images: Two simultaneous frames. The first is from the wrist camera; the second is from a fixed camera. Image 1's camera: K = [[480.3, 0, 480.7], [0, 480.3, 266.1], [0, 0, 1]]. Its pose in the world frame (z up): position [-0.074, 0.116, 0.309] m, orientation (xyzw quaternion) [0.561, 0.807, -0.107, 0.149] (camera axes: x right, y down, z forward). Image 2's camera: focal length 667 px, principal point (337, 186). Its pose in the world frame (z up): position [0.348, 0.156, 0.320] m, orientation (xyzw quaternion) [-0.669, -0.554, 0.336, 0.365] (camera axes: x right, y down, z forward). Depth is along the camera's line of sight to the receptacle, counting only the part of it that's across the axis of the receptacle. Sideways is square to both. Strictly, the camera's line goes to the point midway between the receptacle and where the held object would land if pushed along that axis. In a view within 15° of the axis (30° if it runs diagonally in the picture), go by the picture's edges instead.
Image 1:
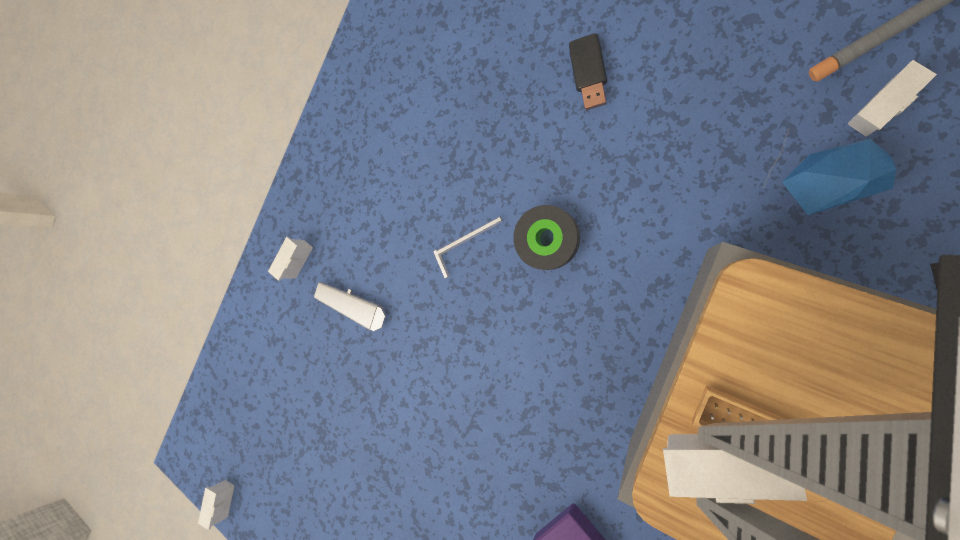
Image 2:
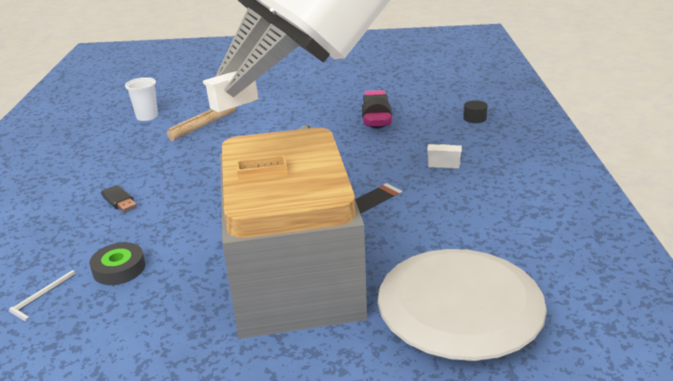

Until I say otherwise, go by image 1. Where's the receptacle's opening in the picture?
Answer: (746, 427)
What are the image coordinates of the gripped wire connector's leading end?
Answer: (724, 453)
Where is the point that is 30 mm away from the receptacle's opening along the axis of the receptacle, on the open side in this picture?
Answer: (762, 459)
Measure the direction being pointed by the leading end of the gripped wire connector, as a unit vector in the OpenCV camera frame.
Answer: [0.37, 0.08, 0.92]
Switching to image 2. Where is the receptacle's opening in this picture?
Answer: (261, 162)
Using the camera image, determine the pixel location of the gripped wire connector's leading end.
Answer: (234, 103)
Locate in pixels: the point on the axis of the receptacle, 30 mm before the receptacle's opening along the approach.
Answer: (256, 119)
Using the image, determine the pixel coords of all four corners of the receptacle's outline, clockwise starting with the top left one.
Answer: (238, 161), (283, 155), (284, 164), (239, 169)
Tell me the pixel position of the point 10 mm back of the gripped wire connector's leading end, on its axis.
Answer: (231, 88)
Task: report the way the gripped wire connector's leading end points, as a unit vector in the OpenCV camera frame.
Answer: [0.09, 0.88, 0.46]
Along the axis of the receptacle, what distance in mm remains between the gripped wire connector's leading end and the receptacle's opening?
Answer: 42 mm
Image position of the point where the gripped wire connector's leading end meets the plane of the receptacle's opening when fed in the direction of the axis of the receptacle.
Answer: (242, 164)
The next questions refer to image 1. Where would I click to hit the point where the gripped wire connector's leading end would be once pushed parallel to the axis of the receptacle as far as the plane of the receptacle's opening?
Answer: (711, 411)
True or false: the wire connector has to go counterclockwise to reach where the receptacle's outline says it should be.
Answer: False.
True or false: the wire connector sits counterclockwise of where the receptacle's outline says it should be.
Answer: True.
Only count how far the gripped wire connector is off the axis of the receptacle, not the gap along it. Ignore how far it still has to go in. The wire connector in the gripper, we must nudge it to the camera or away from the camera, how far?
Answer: Away from the camera, 8 mm.
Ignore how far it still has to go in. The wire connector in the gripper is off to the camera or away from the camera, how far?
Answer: To the camera, 8 mm.
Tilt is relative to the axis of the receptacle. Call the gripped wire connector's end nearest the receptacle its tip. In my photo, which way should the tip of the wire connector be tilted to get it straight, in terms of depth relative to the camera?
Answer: Toward the camera
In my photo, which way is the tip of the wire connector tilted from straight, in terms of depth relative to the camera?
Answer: Away from the camera
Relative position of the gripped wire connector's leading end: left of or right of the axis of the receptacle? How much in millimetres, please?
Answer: 9 mm left
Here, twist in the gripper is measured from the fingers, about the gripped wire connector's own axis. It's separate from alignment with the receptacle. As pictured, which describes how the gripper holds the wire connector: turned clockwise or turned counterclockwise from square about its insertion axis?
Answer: It's held turned counterclockwise from square.
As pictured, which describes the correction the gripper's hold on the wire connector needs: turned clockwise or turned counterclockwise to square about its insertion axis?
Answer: It needs to be turned clockwise.
